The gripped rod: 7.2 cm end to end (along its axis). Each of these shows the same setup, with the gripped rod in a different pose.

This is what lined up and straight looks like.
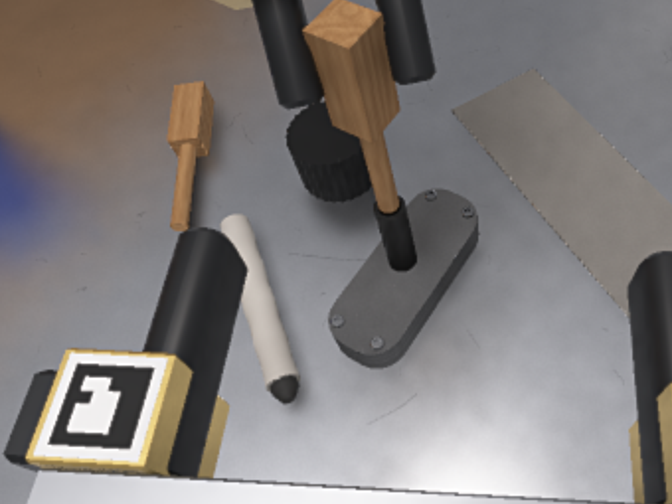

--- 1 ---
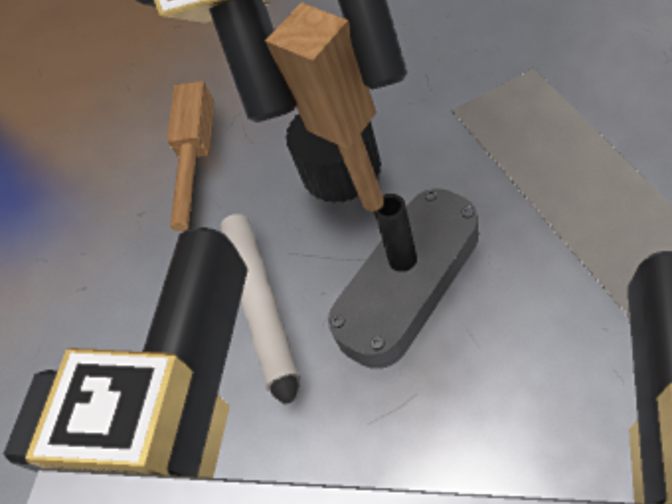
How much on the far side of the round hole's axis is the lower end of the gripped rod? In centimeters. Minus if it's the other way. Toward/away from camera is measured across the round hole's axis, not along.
-0.01

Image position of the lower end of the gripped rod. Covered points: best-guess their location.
(373,202)

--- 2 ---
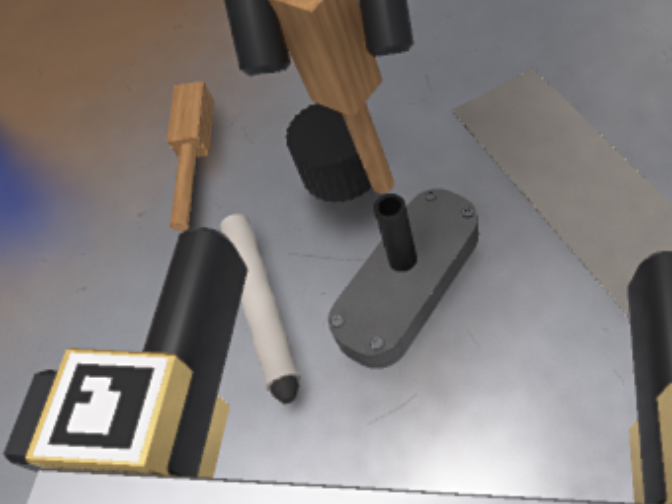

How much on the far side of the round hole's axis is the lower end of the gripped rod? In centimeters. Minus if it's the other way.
-0.15

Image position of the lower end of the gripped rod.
(383,185)

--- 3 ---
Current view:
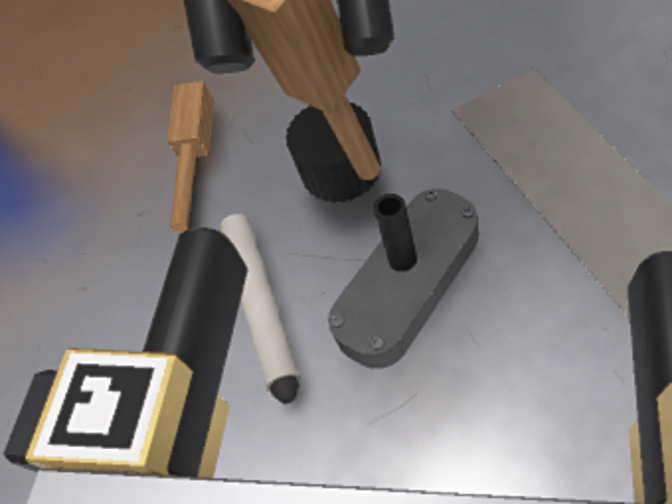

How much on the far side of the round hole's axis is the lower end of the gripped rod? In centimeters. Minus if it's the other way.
-0.30

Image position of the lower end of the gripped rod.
(369,170)
